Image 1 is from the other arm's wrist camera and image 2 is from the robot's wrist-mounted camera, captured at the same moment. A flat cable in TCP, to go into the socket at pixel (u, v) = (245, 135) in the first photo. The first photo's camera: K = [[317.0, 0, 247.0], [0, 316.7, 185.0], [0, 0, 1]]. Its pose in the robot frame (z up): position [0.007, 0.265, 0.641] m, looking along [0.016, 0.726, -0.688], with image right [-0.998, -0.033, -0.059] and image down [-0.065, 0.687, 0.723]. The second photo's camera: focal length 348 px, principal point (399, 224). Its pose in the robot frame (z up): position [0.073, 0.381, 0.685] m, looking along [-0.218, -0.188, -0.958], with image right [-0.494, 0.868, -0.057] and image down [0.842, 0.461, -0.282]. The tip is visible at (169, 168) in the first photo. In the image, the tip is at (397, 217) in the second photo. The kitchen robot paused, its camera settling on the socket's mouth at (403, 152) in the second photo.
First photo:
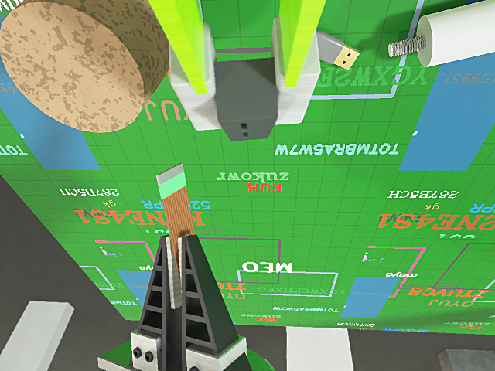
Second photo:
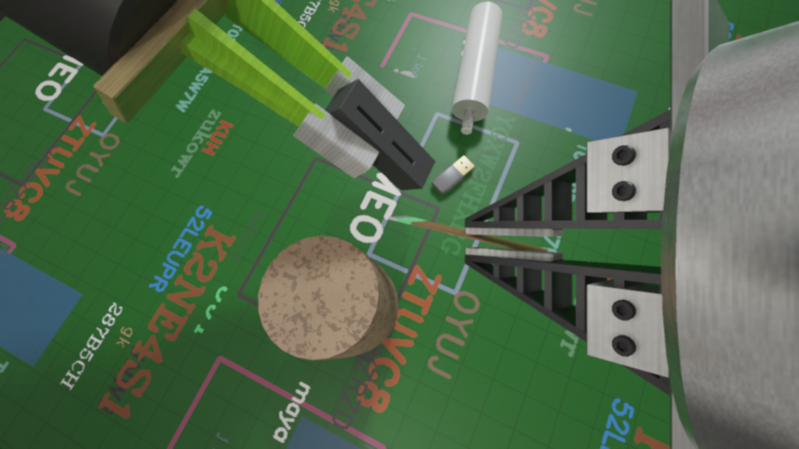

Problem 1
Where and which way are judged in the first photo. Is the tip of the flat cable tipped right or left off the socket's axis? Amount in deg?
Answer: Left, 4 degrees
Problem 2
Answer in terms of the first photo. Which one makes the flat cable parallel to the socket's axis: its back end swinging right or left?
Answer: Left
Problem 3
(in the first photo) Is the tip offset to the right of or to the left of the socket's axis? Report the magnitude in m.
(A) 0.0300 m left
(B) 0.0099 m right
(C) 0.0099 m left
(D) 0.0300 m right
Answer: A
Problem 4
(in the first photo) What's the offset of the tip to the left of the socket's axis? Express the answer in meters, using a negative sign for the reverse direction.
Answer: 0.0300
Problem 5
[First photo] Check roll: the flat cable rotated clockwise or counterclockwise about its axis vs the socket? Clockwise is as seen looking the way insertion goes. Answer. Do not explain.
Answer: Counterclockwise
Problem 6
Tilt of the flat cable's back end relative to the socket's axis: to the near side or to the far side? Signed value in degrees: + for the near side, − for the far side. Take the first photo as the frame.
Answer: -22
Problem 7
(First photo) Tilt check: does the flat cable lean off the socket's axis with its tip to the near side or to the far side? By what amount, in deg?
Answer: Near side, 22 degrees
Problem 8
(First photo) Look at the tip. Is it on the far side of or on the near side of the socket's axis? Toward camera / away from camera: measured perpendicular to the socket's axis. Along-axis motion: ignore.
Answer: Far side
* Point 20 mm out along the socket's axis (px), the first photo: (248, 187)
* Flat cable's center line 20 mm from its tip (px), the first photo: (178, 212)
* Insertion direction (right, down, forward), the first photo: [-0.07, -1.00, -0.04]
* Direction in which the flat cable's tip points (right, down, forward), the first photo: [-0.08, -0.90, -0.42]
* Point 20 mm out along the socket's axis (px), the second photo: (436, 145)
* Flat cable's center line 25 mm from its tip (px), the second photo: (454, 230)
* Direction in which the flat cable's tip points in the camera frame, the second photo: [-0.85, -0.21, 0.49]
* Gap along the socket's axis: 0.0105 m
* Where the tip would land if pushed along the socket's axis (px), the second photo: (381, 217)
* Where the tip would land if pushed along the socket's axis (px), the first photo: (167, 142)
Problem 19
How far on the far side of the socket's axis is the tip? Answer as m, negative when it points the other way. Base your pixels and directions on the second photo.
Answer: -0.0163
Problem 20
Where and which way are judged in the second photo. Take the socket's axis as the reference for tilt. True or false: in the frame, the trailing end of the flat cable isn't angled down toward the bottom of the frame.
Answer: False
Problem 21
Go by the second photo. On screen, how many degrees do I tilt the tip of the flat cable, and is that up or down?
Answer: 14°, down
